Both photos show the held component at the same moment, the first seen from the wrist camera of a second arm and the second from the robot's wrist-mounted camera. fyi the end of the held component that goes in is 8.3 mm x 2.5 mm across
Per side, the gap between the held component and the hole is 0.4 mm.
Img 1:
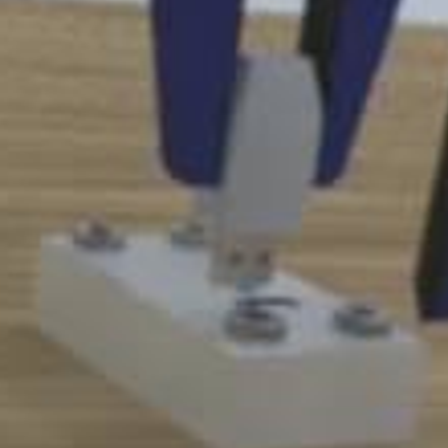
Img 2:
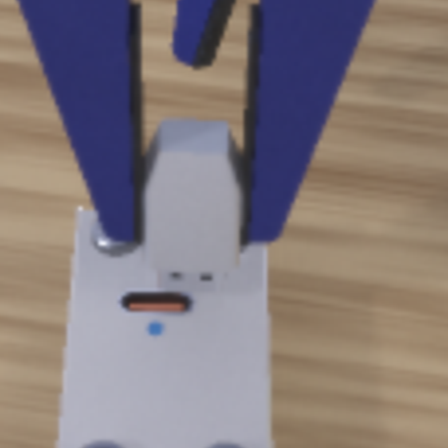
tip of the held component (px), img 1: (239, 284)
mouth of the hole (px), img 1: (265, 302)
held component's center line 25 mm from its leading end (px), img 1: (270, 64)
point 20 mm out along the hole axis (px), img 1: (290, 130)
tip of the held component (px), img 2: (191, 286)
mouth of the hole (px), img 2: (156, 302)
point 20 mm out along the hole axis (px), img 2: (154, 192)
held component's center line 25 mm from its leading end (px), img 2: (193, 142)
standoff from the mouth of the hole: 0.0025 m
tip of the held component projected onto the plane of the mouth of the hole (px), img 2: (191, 298)
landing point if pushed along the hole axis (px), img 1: (237, 305)
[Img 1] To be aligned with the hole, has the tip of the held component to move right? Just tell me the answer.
yes
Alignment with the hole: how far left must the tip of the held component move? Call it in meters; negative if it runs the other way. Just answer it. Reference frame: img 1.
-0.0032
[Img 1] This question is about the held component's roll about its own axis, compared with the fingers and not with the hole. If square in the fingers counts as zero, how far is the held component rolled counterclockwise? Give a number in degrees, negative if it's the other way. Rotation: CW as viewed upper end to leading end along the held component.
0
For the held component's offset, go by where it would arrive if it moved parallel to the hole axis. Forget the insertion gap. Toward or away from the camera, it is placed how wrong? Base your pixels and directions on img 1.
Too much toward the camera
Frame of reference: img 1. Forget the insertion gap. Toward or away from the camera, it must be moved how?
Away from the camera
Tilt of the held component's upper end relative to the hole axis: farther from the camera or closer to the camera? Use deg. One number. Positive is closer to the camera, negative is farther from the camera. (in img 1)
0
